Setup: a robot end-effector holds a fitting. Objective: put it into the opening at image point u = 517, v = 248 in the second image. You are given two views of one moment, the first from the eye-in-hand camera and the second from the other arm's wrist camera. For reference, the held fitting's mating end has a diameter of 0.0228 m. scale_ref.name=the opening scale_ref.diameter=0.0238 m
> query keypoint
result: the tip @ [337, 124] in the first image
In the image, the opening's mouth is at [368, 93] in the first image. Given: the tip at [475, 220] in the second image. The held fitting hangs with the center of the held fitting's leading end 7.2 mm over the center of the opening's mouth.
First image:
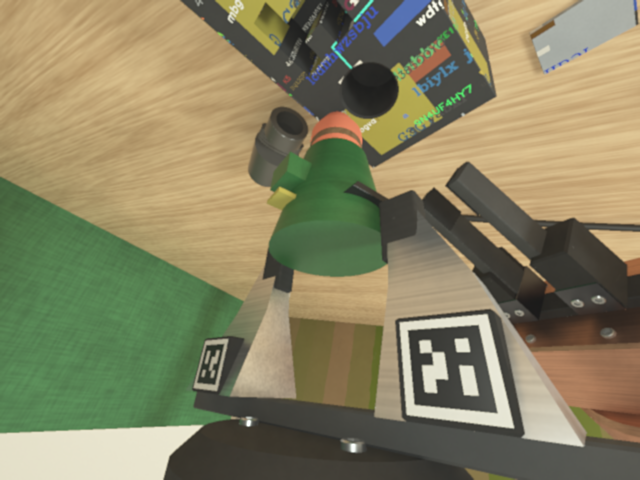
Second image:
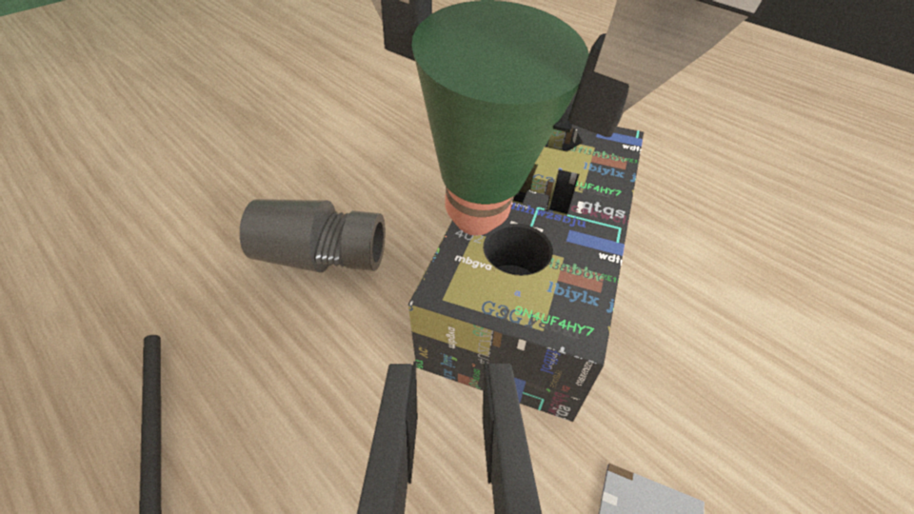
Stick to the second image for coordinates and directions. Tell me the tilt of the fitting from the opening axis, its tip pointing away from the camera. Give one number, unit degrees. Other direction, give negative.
+6
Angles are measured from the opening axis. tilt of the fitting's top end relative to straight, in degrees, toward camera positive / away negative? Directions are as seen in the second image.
+6°
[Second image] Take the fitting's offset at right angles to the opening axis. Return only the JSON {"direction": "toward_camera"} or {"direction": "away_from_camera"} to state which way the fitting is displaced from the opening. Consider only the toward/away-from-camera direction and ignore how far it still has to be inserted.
{"direction": "away_from_camera"}
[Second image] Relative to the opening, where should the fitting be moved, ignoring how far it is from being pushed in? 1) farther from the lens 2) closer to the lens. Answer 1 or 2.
2
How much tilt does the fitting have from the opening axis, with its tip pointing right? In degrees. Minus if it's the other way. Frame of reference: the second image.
-4
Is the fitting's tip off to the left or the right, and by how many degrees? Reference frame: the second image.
The left, 4°
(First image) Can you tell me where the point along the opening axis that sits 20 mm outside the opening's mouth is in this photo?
[363, 123]
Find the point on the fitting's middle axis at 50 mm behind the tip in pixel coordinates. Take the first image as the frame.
[332, 212]
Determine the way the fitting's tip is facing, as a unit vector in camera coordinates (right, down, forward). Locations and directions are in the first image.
[0.06, -0.87, 0.48]
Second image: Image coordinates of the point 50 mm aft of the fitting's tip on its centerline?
[492, 106]
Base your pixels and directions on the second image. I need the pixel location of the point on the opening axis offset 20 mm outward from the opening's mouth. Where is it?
[524, 208]
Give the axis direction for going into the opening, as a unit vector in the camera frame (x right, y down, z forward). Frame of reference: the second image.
[-0.01, 0.65, 0.76]
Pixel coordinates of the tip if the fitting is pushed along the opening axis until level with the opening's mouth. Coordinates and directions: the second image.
[474, 233]
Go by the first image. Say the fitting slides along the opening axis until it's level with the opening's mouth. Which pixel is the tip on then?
[339, 115]
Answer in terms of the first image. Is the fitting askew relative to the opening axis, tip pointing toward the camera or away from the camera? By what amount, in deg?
Away, 1°
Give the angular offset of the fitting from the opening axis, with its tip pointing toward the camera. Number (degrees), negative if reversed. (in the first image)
-1
